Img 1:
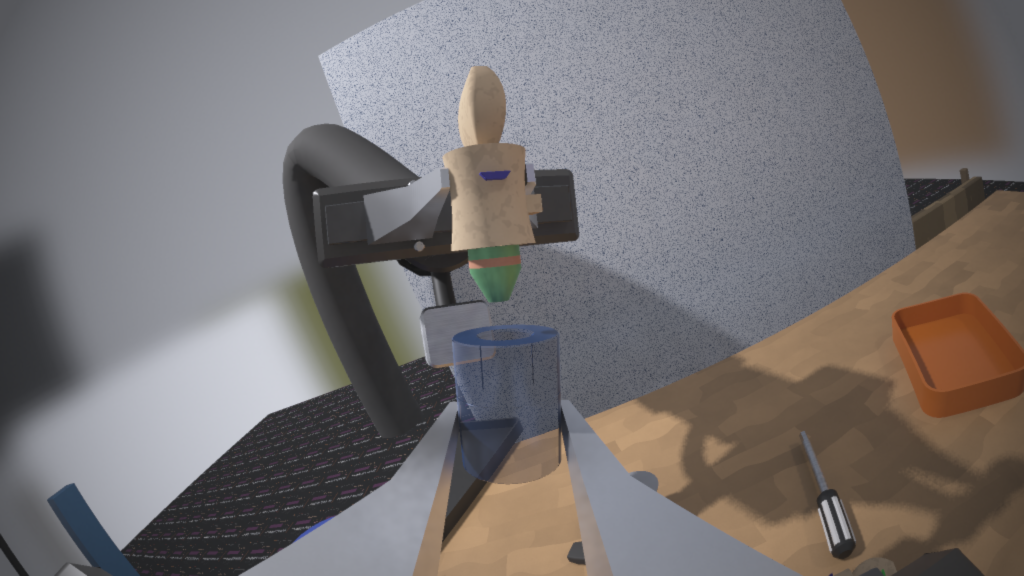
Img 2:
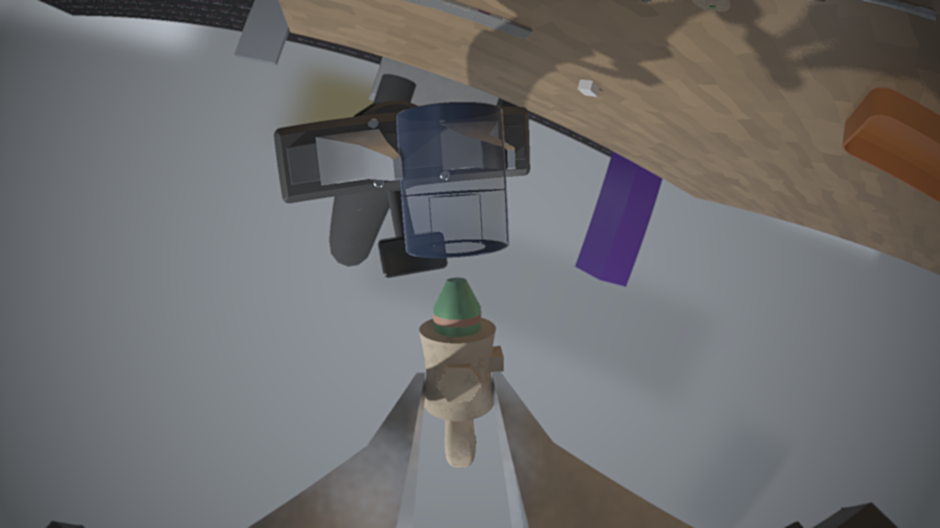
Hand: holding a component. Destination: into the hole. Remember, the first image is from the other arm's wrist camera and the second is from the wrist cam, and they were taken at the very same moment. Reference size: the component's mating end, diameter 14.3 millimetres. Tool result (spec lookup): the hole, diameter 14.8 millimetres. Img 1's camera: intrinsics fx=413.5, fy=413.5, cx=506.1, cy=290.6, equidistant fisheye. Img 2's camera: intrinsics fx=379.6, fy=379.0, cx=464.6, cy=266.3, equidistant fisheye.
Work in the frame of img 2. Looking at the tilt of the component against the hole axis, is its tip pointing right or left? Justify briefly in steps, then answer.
Tip at [456, 279]
50 mm back along its center line: [459, 421]
If it were straight, that would be at [466, 420]
The difference has a component of 7.1 px left
At about 2.94 px/mm, that's 7.1 / 2.94 = 2.4 mm
Its tail end leans asin(2.4 / 50) = 3° that way, so its tip points right
Answer: right
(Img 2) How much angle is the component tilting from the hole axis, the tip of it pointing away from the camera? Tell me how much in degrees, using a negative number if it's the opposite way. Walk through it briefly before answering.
Tip at [456, 279]
50 mm back along its center line: [459, 421]
If it were straight, that would be at [466, 420]
The difference has a component of 0.4 px toward the camera
At about 1.7 px/mm, that's 0.4 / 1.7 = 0.2 mm
Its tail end leans asin(0.2 / 50) = 0° that way
Answer: 0
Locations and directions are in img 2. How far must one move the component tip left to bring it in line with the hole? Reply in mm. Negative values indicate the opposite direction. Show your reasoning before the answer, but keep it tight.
Tip at [456, 279], hole at [457, 247]
Gap along the axis ≈ 9.2 mm
Pushed straight in, it lands at [454, 248]
Its miss has a component of 3.3 px left
Scale that way ≈ 3.47 px/mm
Offset = 3.3 / 3.47 = 1.0 mm
Answer: -1.0
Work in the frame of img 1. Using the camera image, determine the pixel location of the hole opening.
[505, 334]
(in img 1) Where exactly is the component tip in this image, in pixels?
[498, 300]
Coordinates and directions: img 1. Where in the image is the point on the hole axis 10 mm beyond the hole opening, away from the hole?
[503, 298]
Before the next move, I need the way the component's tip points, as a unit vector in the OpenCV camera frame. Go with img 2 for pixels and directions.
[-0.01, -0.98, -0.22]
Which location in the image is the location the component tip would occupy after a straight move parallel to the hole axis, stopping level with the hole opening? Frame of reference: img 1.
[500, 333]
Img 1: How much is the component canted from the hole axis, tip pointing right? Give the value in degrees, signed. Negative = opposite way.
+3
